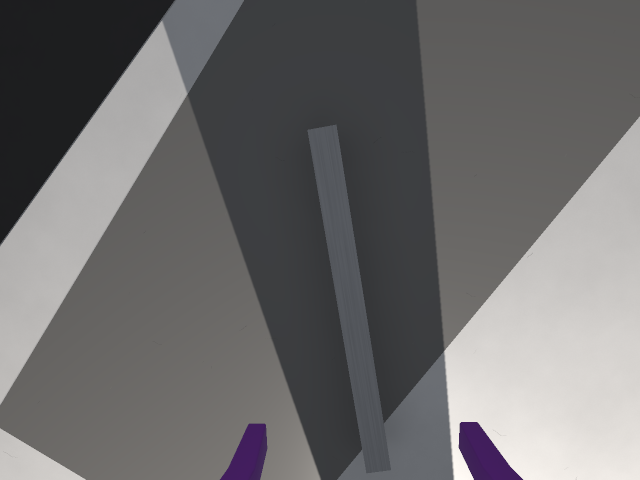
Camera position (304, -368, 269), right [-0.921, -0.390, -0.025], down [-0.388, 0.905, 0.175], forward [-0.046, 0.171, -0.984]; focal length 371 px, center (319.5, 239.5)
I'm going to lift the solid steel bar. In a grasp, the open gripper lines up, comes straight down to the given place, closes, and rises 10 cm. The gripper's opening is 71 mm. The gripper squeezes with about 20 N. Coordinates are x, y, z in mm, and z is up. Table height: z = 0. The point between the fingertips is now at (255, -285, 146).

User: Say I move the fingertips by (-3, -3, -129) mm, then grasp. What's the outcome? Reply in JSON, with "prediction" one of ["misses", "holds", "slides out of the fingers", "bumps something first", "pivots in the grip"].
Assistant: {"prediction": "holds"}

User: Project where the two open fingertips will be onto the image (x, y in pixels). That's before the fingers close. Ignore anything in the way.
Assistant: (302, 308) and (402, 307)

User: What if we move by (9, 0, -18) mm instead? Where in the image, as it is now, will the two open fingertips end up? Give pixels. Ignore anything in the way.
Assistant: (253, 399) and (424, 397)

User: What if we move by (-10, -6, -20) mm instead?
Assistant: (301, 400) and (470, 399)

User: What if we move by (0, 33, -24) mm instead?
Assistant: (248, 459) and (407, 458)
